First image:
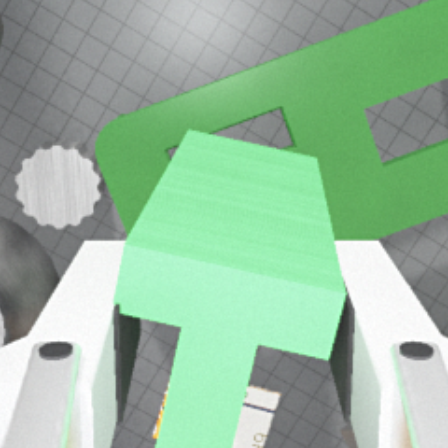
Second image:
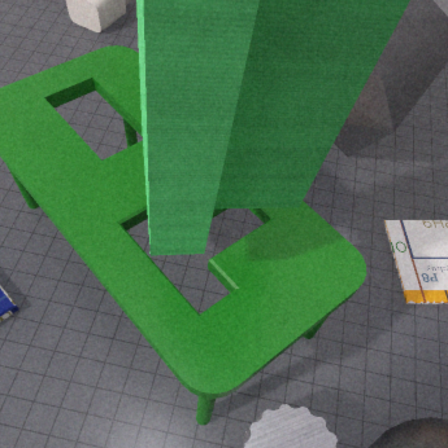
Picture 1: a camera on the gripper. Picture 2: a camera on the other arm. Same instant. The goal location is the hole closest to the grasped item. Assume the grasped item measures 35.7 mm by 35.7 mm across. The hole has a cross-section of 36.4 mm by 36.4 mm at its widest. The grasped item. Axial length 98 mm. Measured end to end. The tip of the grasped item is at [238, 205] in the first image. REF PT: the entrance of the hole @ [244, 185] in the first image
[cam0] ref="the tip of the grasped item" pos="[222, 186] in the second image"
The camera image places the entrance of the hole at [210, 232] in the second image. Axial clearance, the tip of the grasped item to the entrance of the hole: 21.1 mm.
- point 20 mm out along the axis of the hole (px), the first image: [248, 200]
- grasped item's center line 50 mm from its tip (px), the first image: [228, 267]
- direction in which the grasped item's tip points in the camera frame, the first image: [0.06, -0.23, 0.97]
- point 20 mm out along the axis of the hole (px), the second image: [214, 182]
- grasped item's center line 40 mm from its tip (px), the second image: [263, 9]
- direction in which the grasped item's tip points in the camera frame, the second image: [-0.13, 0.37, 0.92]
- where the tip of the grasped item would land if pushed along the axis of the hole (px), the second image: [216, 239]
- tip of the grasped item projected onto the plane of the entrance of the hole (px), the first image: [235, 189]
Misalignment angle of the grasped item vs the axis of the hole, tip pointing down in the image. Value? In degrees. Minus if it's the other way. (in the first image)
-2
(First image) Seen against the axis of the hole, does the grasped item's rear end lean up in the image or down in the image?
down
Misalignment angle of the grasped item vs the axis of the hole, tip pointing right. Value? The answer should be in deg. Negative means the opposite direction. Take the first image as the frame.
5
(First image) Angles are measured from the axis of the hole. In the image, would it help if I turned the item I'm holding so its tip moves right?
No
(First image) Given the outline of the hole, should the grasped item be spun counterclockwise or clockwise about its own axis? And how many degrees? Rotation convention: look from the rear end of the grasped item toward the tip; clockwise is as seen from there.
counterclockwise, 32°
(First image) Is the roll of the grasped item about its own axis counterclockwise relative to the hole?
no
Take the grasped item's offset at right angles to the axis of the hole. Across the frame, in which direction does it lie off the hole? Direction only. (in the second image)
right
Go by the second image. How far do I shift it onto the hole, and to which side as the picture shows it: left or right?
2 mm to the left
